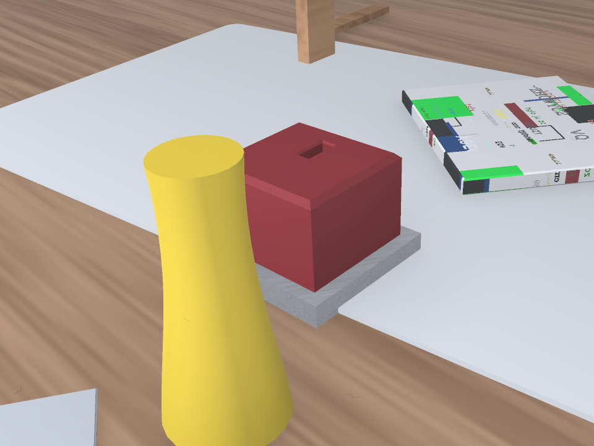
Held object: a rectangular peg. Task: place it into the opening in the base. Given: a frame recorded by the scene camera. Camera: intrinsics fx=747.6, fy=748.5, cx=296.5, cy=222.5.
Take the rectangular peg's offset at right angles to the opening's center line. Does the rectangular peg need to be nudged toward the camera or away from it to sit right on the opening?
Away from it
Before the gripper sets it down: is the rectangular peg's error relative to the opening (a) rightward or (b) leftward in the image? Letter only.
a
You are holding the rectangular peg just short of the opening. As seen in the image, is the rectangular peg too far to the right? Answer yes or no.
Yes
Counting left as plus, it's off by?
-1 mm
